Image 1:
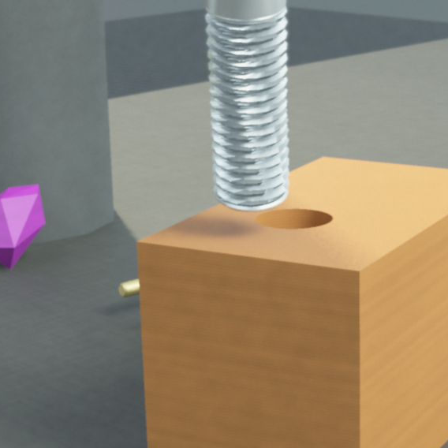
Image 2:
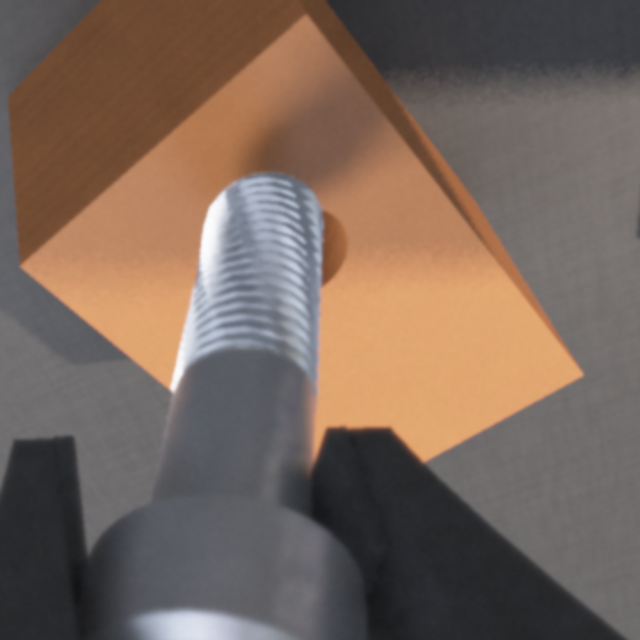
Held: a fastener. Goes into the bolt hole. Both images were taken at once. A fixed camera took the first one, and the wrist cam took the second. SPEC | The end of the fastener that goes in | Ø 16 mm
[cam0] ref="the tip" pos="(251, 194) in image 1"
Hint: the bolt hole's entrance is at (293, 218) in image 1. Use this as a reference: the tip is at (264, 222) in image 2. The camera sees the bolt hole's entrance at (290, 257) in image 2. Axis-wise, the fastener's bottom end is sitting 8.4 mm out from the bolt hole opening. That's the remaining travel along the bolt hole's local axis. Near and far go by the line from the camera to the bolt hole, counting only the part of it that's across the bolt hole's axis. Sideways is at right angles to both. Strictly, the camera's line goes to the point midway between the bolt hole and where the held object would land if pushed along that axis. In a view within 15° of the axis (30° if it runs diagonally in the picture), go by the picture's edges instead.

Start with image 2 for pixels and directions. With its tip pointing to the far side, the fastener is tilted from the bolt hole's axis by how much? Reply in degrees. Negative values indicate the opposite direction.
12
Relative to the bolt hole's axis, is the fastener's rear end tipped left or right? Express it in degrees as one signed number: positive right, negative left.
-12
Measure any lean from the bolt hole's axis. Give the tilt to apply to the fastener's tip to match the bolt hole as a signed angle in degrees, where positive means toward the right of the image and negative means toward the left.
-12°
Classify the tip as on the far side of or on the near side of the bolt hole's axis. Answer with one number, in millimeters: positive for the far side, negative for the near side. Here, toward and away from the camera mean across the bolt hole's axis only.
-14.1
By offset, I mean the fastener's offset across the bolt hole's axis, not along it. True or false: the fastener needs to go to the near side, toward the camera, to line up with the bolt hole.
False
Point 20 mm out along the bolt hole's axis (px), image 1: (292, 128)
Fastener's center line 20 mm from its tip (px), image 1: (249, 109)
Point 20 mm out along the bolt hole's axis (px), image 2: (321, 339)
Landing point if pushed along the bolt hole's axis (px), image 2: (252, 190)
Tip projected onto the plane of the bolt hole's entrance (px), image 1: (252, 232)
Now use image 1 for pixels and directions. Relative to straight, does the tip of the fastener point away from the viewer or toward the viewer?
away
